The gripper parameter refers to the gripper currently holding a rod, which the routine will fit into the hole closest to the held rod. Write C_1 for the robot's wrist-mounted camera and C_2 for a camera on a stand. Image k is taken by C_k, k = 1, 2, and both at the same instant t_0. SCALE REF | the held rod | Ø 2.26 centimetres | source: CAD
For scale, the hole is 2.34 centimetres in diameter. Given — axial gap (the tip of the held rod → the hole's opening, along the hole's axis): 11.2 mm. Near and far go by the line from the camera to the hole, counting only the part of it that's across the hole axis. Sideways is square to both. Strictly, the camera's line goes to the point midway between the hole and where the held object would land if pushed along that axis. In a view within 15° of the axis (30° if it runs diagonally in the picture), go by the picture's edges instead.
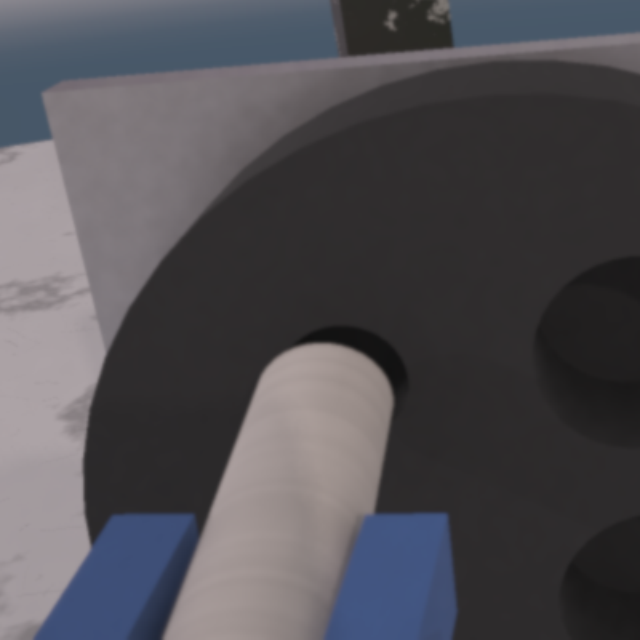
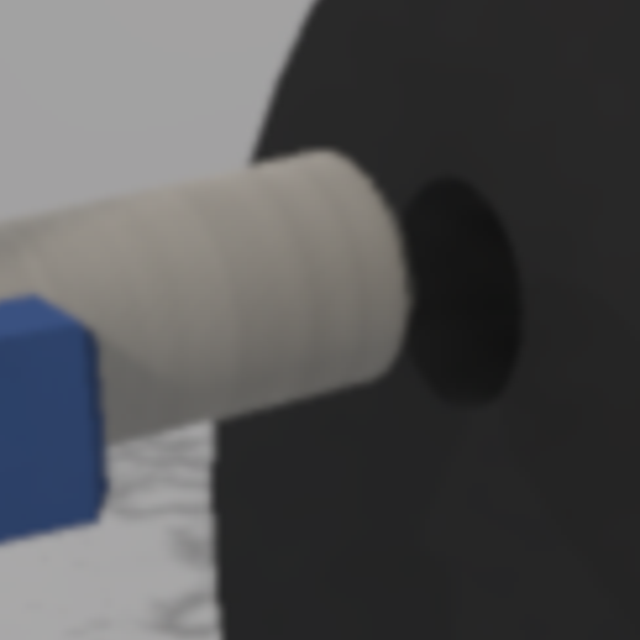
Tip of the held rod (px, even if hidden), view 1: (327, 393)
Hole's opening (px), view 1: (344, 383)
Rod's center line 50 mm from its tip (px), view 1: (266, 616)
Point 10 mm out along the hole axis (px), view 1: (334, 411)
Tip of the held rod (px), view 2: (358, 261)
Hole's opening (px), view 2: (455, 293)
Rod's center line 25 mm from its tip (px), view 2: (134, 315)
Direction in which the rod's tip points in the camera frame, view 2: [0.86, -0.15, 0.48]
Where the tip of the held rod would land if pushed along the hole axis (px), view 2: (453, 250)
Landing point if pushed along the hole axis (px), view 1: (338, 362)
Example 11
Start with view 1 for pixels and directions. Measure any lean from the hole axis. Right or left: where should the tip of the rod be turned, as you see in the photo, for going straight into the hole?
right
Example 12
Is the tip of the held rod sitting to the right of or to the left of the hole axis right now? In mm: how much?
Left, 2 mm
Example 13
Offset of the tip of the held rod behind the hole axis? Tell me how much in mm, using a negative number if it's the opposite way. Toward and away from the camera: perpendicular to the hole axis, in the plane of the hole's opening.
-4
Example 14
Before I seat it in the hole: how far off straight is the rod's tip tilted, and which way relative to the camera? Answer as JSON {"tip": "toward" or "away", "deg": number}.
{"tip": "toward", "deg": 5}
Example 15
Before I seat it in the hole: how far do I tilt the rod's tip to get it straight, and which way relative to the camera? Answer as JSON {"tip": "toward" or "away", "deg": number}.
{"tip": "away", "deg": 5}
